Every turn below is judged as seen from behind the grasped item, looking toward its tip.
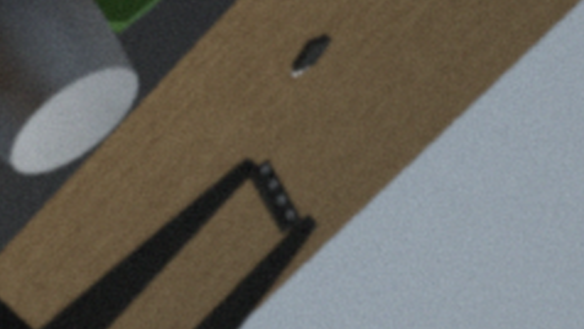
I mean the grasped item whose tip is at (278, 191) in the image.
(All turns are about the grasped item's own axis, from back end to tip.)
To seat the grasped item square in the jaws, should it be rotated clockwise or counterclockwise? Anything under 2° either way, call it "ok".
Clockwise
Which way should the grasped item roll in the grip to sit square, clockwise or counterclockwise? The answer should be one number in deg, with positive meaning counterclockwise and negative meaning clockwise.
-17
